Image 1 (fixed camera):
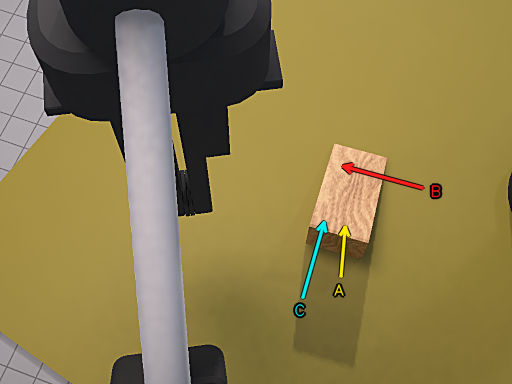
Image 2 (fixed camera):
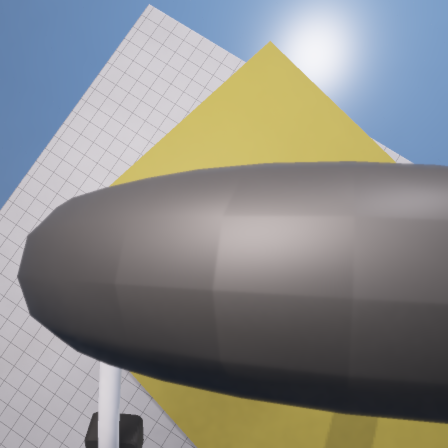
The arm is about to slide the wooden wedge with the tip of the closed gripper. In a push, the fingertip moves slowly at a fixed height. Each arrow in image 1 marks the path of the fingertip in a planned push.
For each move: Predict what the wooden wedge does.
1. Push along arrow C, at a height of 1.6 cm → It slides, and turns clockwise by about 5° (seen from above).
